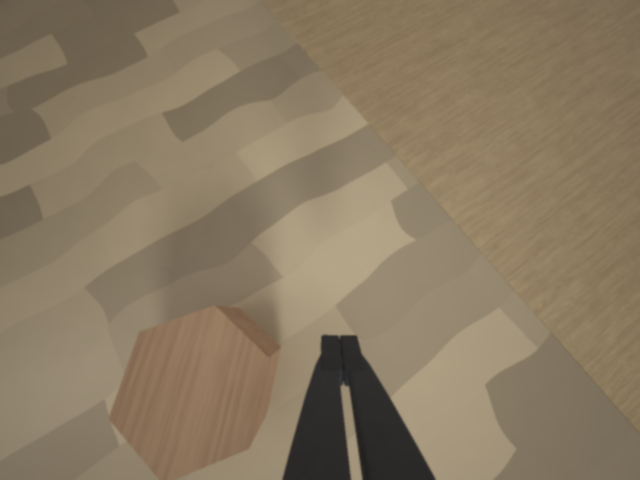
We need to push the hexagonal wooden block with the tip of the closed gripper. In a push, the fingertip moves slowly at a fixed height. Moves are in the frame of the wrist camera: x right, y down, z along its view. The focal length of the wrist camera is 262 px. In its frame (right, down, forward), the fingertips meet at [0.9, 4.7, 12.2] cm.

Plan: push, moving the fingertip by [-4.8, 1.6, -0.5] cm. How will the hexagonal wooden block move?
It slides along with almost no turn.

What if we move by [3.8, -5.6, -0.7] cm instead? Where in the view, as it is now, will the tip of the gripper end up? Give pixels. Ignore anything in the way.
[427, 220]

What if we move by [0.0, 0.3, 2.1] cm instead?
[336, 332]

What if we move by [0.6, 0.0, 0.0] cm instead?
[350, 341]

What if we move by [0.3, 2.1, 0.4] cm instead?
[345, 382]

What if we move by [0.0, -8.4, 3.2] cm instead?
[335, 177]

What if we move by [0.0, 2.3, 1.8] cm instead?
[336, 372]
